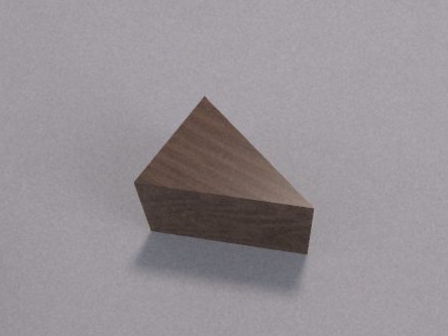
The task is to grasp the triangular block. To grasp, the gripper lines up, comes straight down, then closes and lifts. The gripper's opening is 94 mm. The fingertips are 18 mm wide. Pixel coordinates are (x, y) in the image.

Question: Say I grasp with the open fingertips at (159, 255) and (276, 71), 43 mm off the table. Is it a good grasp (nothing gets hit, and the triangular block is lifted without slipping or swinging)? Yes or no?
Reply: No
